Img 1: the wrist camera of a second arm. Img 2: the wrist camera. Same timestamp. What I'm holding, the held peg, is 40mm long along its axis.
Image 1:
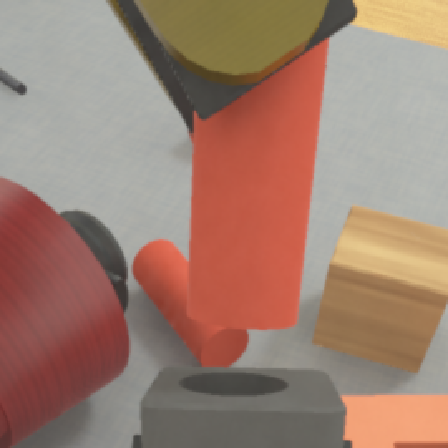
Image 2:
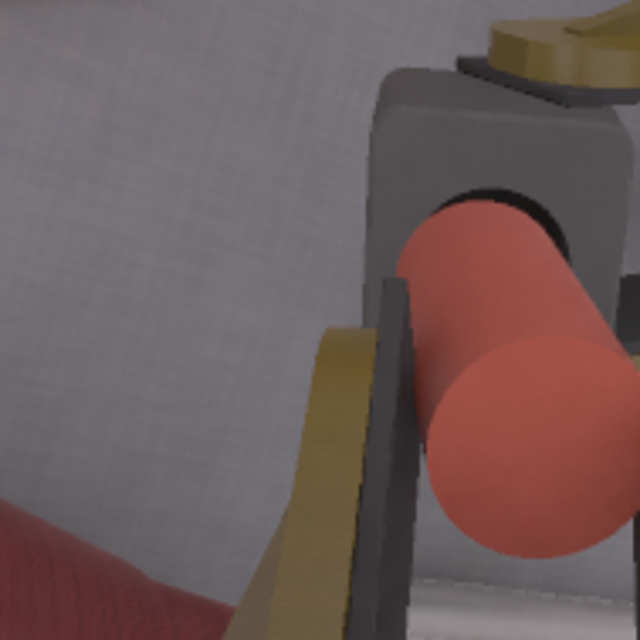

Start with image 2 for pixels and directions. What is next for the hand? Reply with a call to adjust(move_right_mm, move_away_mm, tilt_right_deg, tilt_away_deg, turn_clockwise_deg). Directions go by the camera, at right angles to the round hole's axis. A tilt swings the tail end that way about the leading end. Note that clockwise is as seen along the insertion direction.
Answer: adjust(1.3, 1.2, -5, 2, 0)
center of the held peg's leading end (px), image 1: [242, 317]
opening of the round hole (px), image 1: [233, 383]
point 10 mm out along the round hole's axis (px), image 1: [234, 309]
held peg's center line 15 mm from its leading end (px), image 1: [251, 197]
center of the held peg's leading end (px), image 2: [479, 284]
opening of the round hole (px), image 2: [491, 265]
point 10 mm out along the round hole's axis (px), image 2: [495, 299]
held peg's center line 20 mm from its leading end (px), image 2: [507, 353]
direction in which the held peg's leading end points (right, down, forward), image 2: [-0.16, -0.36, 0.92]
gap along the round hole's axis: 8.9 mm
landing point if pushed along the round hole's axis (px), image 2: [476, 255]
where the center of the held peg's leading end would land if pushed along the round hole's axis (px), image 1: [240, 381]
